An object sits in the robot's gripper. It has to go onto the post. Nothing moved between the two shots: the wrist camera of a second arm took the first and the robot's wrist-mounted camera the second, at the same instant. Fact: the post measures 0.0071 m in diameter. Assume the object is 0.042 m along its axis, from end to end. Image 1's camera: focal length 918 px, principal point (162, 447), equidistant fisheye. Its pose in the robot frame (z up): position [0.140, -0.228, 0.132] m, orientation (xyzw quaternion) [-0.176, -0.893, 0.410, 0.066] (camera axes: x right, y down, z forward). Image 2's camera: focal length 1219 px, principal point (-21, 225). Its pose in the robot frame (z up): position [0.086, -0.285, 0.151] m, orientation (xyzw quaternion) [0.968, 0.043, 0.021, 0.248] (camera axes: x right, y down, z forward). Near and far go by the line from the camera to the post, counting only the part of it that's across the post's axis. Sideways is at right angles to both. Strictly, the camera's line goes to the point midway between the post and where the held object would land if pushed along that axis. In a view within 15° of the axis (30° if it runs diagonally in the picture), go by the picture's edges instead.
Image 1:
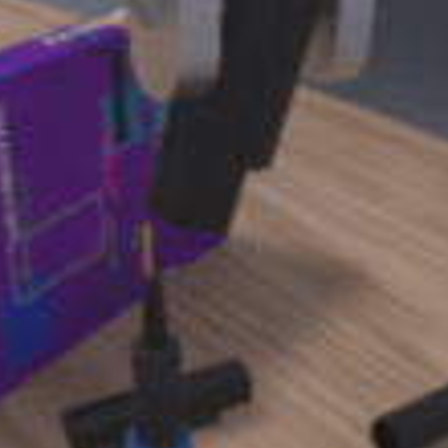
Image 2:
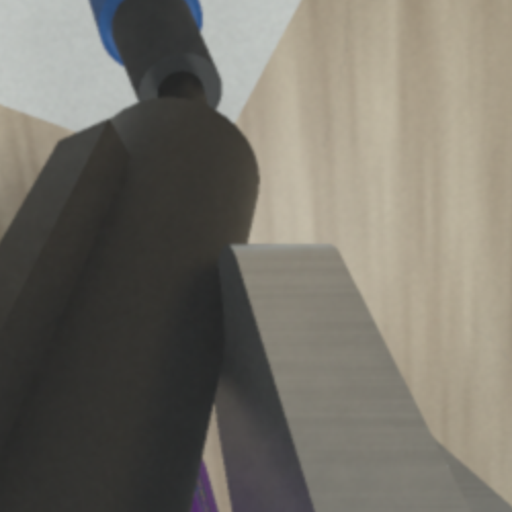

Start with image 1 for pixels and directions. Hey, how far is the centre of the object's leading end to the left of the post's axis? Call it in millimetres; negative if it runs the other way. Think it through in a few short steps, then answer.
Leading end at (186, 216), post at (153, 276)
Gap along the axis ≈ 8.1 mm
Pushed straight on, it lands at (187, 276)
Its miss has a component of 34.4 px to the right
Scale that way ≈ 8.23 px/mm
Offset = 34.4 / 8.23 = 4.2 mm
So: -4.2

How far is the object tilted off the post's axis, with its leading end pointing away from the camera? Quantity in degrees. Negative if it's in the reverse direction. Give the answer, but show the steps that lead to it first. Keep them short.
If it were straight, the object would be seen about 63° from end-on
It's seen about 72° from end-on
Its rear end leans 72 - 63 = 9° further from the camera, so its leading end points nearer to the camera
So: -9

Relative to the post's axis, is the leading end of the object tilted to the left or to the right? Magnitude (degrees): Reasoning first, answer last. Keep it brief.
Leading end at (186, 216)
20 mm back along its center line: (233, 54)
If it were straight, that would be at (183, 53)
The difference has a component of 50.6 px to the right
At about 9.23 px/mm, that's 50.6 / 9.23 = 5.5 mm
Its rear end leans asin(5.5 / 20) = 16° that way, so its leading end points to the left
So: Left, 16 degrees
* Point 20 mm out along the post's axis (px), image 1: (147, 122)
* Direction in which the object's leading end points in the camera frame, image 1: [-0.25, 0.81, 0.53]
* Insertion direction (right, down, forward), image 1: [0.03, 0.76, 0.66]
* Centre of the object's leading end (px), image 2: (172, 175)
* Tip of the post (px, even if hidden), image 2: (204, 149)
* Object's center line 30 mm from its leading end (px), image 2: (62, 481)
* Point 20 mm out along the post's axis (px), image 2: (271, 305)
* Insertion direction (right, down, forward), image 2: [-0.02, -0.48, 0.88]
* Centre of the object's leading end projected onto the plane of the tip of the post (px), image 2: (153, 122)
